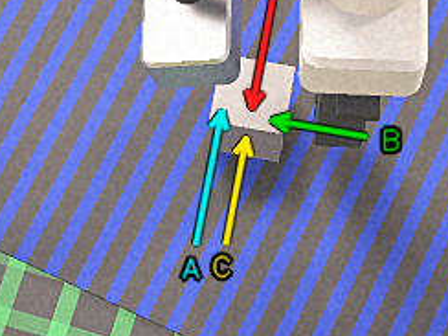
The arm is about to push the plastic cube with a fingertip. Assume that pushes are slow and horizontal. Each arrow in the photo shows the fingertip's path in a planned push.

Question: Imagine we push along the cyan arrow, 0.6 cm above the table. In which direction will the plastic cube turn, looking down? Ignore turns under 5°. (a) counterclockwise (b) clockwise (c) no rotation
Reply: b

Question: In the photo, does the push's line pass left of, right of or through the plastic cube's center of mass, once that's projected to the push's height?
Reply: Left of it

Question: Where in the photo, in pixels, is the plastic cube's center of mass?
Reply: (250, 108)

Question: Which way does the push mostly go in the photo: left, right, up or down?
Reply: up
